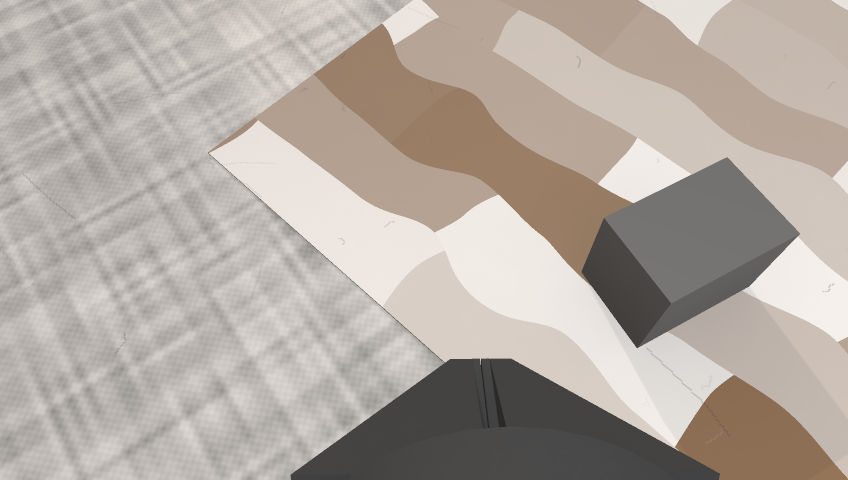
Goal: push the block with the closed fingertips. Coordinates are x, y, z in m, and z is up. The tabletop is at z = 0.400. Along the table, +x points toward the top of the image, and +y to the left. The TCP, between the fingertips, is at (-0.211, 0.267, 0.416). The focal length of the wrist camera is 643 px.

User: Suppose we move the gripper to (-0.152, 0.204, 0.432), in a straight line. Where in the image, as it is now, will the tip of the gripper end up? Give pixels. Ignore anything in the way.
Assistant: (709, 141)

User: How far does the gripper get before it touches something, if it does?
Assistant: About 0.040 m

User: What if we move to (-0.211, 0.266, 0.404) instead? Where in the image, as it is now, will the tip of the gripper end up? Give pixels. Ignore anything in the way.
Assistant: (482, 392)
